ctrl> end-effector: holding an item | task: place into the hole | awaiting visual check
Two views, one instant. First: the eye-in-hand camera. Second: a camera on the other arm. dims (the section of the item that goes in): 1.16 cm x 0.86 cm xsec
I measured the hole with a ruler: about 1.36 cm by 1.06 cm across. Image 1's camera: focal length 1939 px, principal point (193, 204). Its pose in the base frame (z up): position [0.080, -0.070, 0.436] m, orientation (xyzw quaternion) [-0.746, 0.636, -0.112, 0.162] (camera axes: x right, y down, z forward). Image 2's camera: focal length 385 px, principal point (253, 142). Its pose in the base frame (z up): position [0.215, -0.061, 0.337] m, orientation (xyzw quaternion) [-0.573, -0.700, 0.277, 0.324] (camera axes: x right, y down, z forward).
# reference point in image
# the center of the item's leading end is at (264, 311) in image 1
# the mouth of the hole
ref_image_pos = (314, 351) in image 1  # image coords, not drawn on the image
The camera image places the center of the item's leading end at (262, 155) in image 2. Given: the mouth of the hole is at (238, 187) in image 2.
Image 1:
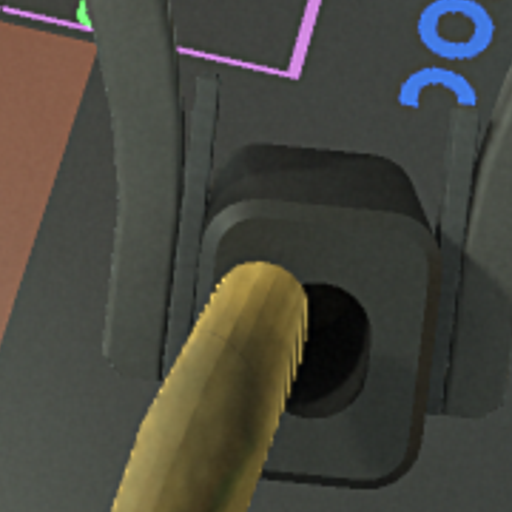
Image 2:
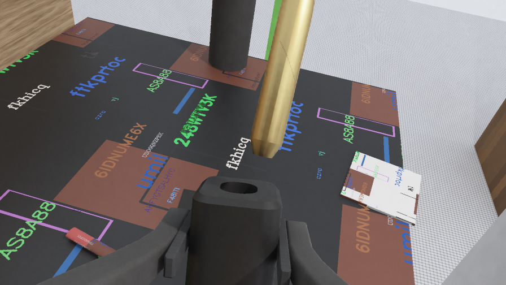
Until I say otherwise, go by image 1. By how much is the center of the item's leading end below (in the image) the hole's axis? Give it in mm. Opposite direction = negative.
-7
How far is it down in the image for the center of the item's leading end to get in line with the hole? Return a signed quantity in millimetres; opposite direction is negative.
7
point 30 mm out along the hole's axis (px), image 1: (323, 446)
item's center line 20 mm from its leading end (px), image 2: (279, 81)
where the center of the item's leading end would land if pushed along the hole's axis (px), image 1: (264, 284)
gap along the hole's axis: 11 mm
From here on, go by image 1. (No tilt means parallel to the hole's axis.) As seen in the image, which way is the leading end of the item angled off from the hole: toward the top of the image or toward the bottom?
top
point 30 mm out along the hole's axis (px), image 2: (249, 80)
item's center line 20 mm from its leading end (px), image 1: (231, 385)
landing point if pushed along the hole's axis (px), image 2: (258, 194)
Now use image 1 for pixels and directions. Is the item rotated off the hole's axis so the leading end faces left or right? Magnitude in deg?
7.6 degrees right
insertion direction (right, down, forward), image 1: [0.04, -0.18, 0.98]
